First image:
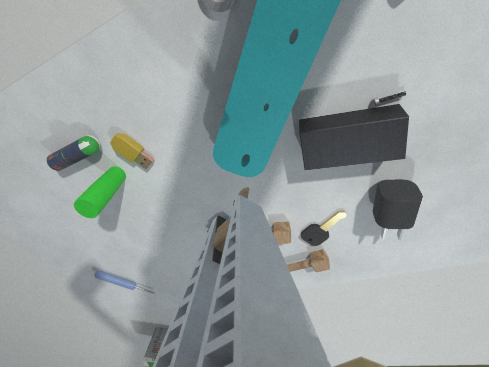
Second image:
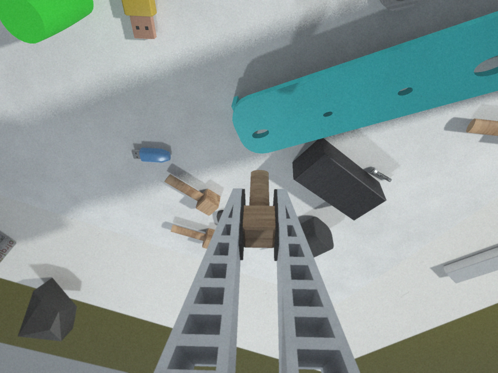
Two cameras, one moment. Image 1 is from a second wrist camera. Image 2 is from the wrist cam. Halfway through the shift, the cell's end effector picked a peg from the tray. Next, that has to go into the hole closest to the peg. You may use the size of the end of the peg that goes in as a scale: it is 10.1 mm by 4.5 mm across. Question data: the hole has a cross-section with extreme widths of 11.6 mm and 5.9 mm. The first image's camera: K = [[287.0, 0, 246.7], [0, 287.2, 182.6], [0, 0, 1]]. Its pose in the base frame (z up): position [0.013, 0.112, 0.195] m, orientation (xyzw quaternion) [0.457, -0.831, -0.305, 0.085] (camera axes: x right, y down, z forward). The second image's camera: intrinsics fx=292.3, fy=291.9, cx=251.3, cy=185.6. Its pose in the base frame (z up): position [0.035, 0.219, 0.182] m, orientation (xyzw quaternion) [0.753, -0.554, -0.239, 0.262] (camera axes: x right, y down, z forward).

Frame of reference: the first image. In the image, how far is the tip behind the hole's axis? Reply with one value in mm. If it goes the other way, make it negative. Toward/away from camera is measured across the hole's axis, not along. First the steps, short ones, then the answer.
The first image: tip at (243, 192), hole at (245, 160)
The second image: tip at (259, 173), hole at (260, 133)
Let g be the gap along the axis, d the offset away from the first image's camera, and s the offset to the right in the first image
s ≈ 4.3 mm
In the first image it looks 19.8 mm out along the axis: 0.54 g + 0.84 d - 0.02 s = 19.8
In the second image it looks 1.5 mm across the axis (right is positive): -0.86 d + 0.51 s = 1.5
Solving: g = 35.6 mm, d = 0.8 mm
Answer: 0.8
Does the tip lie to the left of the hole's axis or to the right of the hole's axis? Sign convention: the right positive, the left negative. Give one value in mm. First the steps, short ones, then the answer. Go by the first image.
Tip at (243, 192), hole at (245, 160)
Gap along the axis ≈ 35.6 mm
Pushed straight in, it lands at (250, 162)
Its miss has a component of 5.8 px to the right
Scale that way ≈ 1.36 px/mm
Offset = 5.8 / 1.36 = 4.3 mm
Answer: 4.3
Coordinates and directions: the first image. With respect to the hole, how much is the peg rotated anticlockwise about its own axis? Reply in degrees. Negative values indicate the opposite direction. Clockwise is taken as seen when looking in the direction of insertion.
-20
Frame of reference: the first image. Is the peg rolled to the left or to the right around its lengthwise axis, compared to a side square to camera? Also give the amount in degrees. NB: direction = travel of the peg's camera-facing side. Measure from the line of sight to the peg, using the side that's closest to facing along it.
28 degrees right
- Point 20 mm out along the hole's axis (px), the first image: (241, 175)
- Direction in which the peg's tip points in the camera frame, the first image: [0.12, -0.55, 0.83]
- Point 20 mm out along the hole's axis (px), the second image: (258, 151)
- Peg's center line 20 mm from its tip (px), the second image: (259, 196)
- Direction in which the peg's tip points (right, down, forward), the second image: [0.03, -0.65, 0.76]
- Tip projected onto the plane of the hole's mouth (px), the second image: (262, 139)
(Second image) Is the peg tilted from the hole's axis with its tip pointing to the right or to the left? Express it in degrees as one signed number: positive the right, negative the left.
-2
